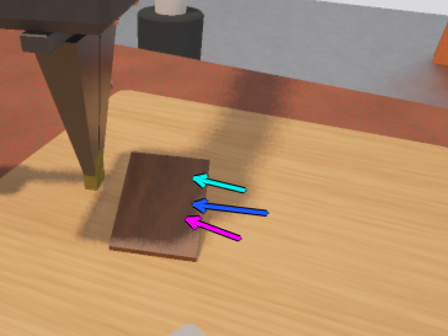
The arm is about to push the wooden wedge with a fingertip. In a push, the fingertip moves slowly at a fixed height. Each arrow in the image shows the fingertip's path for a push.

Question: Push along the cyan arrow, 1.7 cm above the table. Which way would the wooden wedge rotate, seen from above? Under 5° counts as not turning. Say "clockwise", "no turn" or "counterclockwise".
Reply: counterclockwise
